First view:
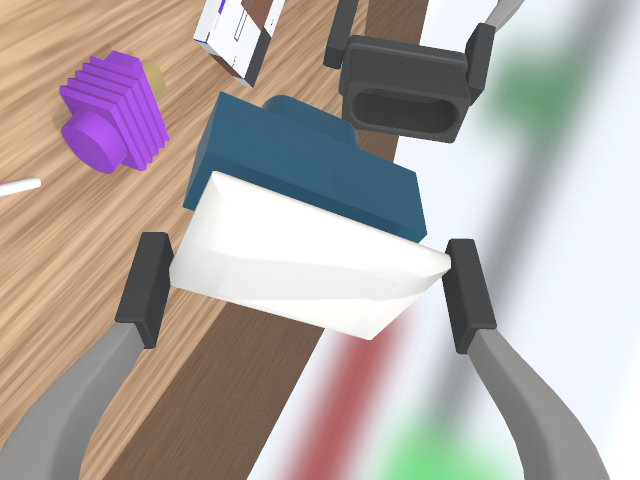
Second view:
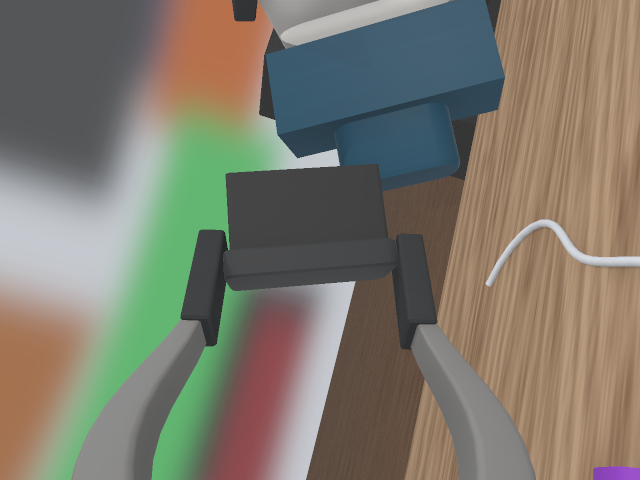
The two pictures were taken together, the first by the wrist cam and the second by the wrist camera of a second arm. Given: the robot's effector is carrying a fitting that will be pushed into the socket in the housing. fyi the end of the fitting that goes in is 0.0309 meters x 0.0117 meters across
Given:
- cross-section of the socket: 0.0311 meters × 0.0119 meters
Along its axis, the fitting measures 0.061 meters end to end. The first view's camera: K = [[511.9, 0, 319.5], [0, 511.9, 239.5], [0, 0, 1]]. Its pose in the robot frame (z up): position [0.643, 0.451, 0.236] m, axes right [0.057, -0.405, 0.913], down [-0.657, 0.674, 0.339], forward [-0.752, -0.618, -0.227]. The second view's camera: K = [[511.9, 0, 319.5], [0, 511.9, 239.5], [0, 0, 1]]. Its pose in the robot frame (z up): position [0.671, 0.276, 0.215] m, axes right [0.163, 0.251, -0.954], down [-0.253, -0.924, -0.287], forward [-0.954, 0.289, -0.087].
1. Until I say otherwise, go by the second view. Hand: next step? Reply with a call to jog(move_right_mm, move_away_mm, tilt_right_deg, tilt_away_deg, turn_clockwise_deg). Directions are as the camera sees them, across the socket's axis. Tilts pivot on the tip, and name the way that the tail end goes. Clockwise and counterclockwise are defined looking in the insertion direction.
jog(-24.8, -12.4, 3, 2, -19)
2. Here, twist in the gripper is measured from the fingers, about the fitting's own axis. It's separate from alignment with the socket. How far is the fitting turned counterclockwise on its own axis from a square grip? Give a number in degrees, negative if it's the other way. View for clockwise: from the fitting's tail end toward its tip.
-25.1
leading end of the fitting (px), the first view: (310, 123)
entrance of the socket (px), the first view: (404, 113)
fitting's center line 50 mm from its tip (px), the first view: (307, 249)
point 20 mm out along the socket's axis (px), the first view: (407, 157)
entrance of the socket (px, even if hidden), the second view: (301, 180)
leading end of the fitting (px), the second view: (401, 180)
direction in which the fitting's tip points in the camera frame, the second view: [0.15, 0.96, -0.22]
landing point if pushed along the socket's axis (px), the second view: (402, 185)
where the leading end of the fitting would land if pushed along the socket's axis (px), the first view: (310, 120)
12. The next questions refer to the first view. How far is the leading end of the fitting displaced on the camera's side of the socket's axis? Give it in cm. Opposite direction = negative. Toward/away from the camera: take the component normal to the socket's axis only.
-0.28
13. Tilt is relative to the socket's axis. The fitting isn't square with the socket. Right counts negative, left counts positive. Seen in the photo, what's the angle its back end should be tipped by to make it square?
3.4°
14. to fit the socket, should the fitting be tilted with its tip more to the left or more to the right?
right
